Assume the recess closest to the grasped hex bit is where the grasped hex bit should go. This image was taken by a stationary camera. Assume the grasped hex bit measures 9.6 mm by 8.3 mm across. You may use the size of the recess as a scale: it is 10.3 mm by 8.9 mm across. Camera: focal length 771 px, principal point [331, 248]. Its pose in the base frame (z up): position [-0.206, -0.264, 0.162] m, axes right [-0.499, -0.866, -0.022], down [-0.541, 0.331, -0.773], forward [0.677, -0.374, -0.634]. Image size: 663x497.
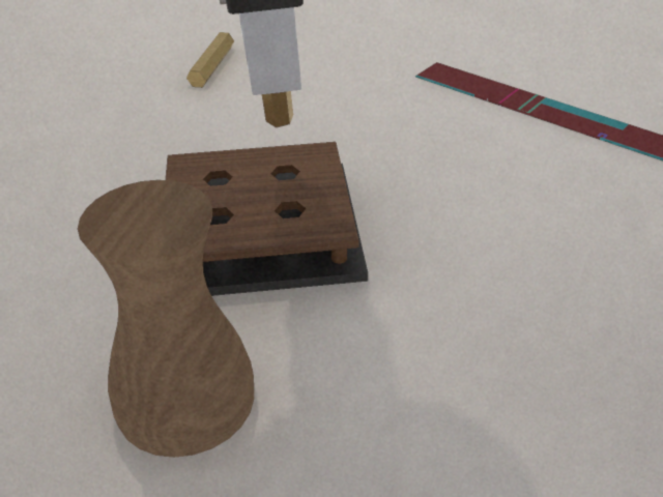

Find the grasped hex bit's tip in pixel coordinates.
[279, 119]
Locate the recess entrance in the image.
[285, 172]
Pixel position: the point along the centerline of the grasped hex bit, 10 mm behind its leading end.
[276, 96]
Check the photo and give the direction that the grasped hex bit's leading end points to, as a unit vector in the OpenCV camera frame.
[0.04, 0.59, 0.80]
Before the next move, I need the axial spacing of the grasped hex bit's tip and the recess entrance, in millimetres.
18.8
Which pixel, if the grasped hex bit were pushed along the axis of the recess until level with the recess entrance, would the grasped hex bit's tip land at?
[283, 166]
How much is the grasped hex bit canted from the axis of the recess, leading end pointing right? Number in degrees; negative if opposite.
+2
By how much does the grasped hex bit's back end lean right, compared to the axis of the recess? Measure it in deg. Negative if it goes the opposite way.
-2
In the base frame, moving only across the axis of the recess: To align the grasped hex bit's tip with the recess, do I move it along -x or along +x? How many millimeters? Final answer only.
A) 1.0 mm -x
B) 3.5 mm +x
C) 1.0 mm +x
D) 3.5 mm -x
D
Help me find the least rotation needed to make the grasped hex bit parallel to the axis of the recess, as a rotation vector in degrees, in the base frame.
[8, 12, 0]
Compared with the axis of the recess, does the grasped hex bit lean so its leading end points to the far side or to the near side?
far side
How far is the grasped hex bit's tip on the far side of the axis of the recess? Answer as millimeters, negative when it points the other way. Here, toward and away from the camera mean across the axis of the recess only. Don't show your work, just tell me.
+3.6
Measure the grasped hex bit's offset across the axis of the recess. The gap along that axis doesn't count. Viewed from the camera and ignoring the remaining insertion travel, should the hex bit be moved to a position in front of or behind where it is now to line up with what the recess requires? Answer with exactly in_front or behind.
in_front
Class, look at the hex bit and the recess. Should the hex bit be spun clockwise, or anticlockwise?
clockwise
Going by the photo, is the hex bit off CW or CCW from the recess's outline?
It's off 11° CCW.
